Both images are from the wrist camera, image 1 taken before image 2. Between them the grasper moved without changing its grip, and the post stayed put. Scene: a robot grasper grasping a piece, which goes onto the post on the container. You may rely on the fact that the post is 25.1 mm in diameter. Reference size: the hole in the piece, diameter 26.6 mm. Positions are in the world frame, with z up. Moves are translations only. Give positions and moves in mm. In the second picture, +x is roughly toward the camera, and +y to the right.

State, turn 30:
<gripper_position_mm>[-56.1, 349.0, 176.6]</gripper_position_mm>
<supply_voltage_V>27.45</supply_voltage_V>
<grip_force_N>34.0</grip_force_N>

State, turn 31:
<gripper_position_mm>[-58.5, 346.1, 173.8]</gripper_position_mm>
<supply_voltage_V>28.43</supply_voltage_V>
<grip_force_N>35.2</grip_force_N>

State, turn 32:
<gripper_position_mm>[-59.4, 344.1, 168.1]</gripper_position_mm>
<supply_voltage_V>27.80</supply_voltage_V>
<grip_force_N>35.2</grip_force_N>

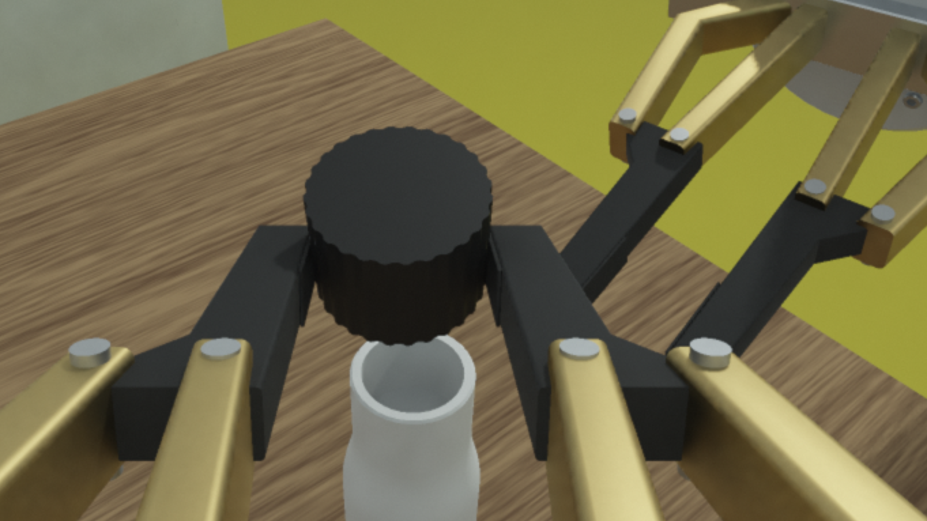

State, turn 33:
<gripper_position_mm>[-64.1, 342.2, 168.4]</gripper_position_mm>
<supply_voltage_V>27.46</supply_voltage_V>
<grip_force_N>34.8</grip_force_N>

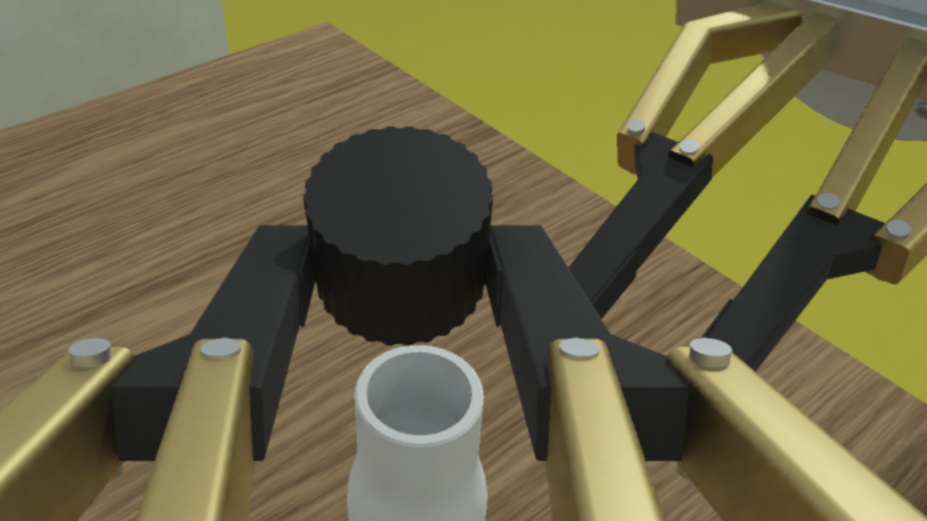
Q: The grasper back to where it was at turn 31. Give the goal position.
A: [-58.5, 346.1, 173.8]
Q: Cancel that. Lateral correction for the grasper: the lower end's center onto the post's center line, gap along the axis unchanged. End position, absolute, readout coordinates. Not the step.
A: [-62.0, 346.1, 168.4]
